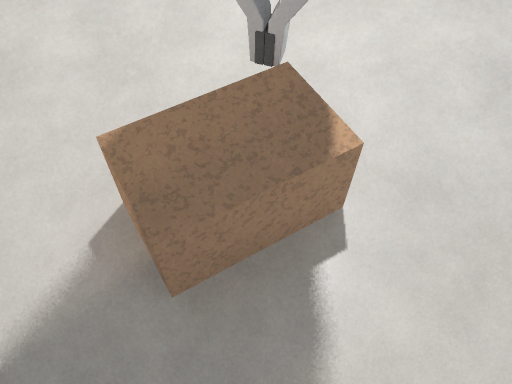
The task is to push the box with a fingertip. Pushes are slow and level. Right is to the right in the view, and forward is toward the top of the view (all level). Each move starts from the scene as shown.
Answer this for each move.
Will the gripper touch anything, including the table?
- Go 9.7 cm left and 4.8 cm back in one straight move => No
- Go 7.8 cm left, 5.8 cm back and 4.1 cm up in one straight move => No
